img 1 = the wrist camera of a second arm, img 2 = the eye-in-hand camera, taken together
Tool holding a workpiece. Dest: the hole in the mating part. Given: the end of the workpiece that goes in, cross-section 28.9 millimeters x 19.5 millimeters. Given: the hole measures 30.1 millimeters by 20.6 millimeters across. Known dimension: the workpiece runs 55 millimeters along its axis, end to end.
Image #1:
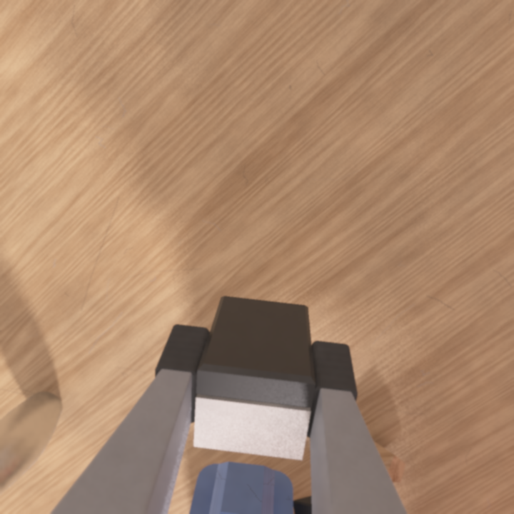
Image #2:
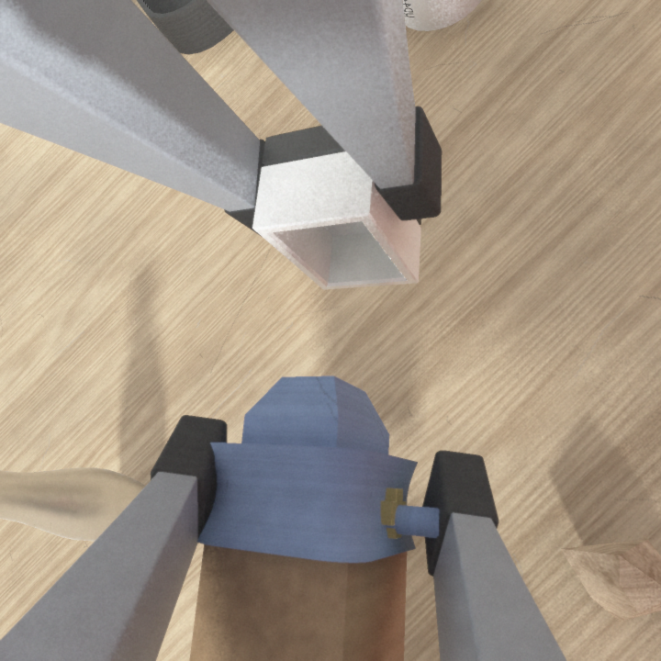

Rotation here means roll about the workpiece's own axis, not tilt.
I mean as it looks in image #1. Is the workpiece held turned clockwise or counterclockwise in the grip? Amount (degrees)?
clockwise, 24.7°

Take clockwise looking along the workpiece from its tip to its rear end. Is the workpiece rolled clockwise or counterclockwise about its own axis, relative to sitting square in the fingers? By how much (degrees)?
clockwise, 24.7°

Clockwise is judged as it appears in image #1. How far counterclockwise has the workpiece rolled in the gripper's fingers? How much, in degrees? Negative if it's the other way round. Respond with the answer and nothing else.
-24.7

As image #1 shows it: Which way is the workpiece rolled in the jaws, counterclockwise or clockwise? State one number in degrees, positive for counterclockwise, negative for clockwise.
-24.7
